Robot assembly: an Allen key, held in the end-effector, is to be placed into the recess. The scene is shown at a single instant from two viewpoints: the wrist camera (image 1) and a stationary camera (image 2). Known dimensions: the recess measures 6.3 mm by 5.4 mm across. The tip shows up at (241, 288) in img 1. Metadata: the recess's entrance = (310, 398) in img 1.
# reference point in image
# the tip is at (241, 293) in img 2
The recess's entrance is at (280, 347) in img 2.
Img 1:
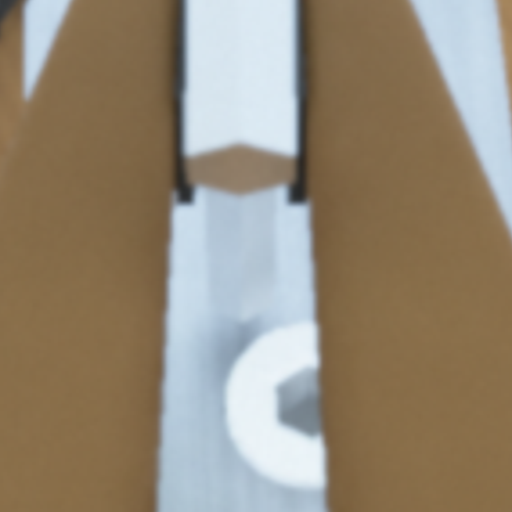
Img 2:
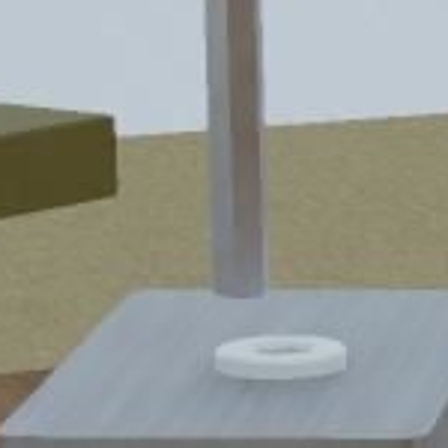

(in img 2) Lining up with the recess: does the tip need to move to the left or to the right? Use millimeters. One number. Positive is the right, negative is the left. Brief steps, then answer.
Tip at (241, 293), recess at (280, 347)
Gap along the axis ≈ 4.0 mm
Pushed straight in, it lands at (243, 332)
Its miss has a component of 36.9 px to the left
Scale that way ≈ 9.98 px/mm
Offset = 36.9 / 9.98 = 3.7 mm
Answer: 3.7

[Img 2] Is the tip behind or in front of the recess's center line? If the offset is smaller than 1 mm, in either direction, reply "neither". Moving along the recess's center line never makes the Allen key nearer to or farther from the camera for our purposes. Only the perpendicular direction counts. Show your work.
Img 2: tip at (241, 293), recess at (280, 347)
Img 1: tip at (241, 288), recess at (310, 398)
Let g be the gap along the axis, d the offset away from img 2's camera, and s the offset to the right in img 2
s ≈ -3.7 mm
In img 2 it looks 5.6 mm out along the axis: 0.98 g + 0.2 d = 5.6
In img 1 it looks 8.2 mm out along the axis: 0.4 g + 0.89 d + 0.24 s = 8.2
Solving: g = 4.0 mm, d = 8.4 mm
Answer: Behind

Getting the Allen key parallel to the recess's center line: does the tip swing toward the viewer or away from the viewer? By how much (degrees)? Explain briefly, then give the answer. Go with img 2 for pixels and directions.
If it were straight, the Allen key would be seen about 79° from end-on
It's seen about 77° from end-on
Its top leans 79 - 77 = 2° toward the viewer, so its tip points away from the viewer
Answer: Toward, 2°

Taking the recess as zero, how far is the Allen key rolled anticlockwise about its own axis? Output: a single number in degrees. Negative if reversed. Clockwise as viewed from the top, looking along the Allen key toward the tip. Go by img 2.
-3
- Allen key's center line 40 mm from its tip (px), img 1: (240, 41)
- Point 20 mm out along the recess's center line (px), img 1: (314, 285)
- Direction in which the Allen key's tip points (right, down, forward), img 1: [0.02, 0.54, 0.84]
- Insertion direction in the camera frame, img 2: [0.02, 0.98, 0.21]
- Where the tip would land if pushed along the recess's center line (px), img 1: (241, 311)
